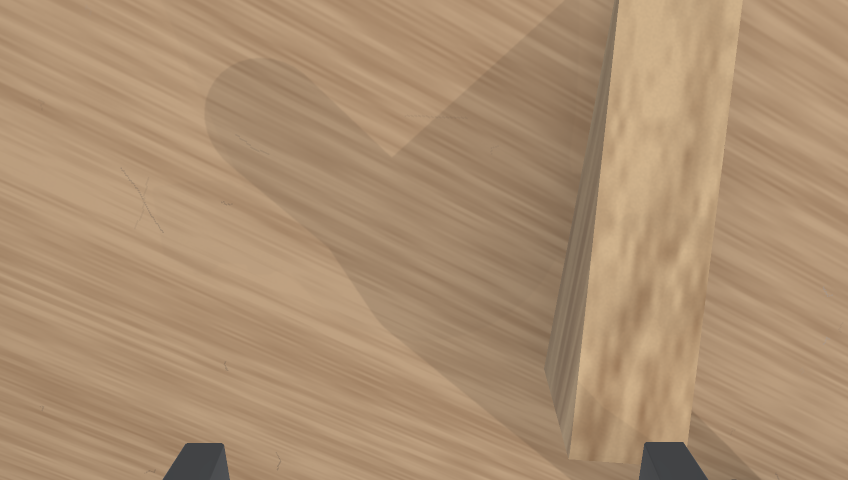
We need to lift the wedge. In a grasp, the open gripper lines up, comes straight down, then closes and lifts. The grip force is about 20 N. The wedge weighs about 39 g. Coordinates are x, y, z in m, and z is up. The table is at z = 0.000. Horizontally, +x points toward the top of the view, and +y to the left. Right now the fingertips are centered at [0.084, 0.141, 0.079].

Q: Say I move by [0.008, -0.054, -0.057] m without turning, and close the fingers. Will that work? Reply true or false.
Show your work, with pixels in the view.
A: Open fingertips: [509, 282] and [797, 280]
Their height above the table: 0.022 m
Way in: clear.
The fingers overlap it by 0.005 m from their tips.
Width at the pads: 0.029 m
Once gripped, the pads press on it about 10° from head-on.
Weight: about 39 g
Center of mass: [630, 278], 0.004 m horizontally from the middle of where it's gripped
The pads can hold that.
Answer: true
